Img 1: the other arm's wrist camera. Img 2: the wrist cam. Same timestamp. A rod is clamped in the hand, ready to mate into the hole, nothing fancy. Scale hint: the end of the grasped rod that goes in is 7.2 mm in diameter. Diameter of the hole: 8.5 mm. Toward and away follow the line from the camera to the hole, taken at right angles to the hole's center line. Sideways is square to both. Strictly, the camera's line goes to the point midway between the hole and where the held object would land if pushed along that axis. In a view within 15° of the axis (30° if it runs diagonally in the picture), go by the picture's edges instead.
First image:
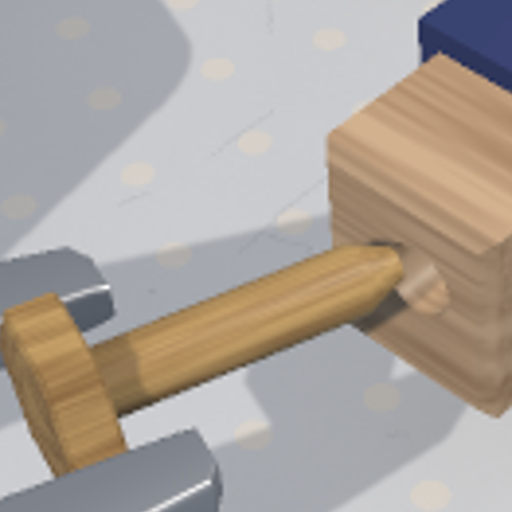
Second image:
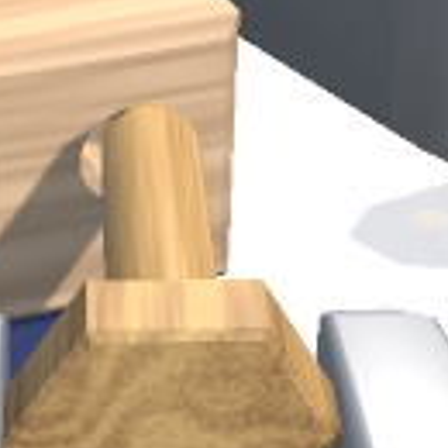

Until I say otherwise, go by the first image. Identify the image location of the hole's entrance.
[416, 280]

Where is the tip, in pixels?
[395, 263]

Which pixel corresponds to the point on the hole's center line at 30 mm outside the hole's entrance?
[193, 454]

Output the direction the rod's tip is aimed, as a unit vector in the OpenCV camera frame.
[0.90, -0.37, 0.24]

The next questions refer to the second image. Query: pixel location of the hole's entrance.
[131, 154]

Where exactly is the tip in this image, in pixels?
[148, 120]

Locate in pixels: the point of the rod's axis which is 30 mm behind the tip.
[167, 373]

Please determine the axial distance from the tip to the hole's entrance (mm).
3 mm

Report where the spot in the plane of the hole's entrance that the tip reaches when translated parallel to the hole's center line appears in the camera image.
[133, 102]

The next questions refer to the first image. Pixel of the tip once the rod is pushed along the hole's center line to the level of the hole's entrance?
[416, 247]

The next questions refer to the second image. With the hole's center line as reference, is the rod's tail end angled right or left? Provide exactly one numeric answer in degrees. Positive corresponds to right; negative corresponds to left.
-17

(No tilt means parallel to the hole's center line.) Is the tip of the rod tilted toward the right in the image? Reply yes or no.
yes

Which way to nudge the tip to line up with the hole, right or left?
left

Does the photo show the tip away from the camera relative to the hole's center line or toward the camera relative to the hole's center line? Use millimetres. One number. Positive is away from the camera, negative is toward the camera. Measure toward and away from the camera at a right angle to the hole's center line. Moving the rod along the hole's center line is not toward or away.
-4

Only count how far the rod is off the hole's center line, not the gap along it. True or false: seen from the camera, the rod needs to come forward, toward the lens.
False
